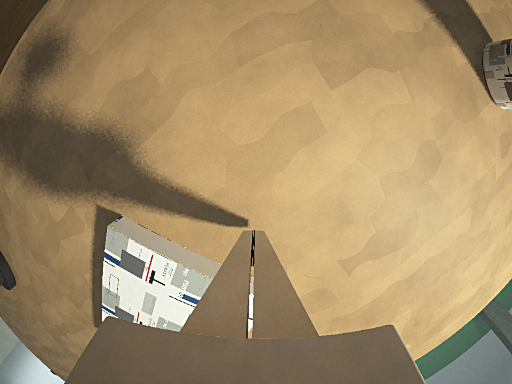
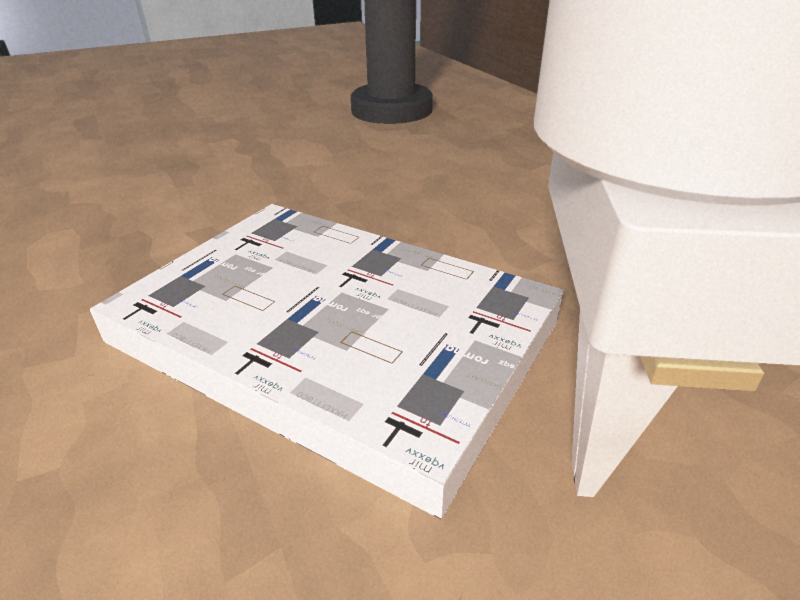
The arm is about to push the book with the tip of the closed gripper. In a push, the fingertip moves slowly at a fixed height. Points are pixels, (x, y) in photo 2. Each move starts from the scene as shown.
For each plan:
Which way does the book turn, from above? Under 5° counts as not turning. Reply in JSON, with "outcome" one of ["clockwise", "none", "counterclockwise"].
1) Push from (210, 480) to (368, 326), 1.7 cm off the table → {"outcome": "counterclockwise"}
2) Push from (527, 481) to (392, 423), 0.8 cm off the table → {"outcome": "clockwise"}
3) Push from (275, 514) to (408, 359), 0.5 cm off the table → {"outcome": "counterclockwise"}
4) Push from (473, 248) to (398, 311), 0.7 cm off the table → {"outcome": "clockwise"}
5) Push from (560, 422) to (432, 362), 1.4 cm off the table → {"outcome": "none"}
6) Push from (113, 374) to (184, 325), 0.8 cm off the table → {"outcome": "clockwise"}
